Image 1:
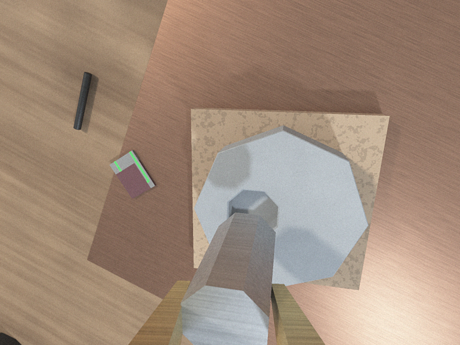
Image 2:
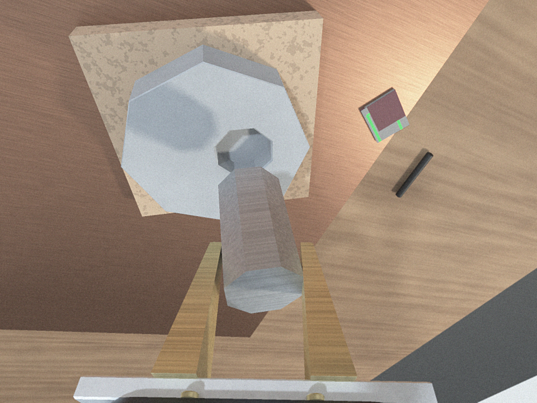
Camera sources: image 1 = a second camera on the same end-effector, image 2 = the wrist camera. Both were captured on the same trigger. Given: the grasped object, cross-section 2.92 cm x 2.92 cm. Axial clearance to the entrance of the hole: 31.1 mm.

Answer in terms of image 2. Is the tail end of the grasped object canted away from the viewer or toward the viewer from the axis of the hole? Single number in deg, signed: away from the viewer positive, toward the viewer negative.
0.0
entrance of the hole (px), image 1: (252, 214)
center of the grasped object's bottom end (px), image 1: (246, 239)
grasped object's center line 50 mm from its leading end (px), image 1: (227, 311)
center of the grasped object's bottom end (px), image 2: (249, 191)
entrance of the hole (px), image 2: (244, 154)
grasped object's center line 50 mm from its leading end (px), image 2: (262, 276)
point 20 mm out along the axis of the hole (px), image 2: (247, 176)
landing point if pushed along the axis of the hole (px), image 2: (243, 154)
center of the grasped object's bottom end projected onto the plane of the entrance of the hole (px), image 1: (253, 214)
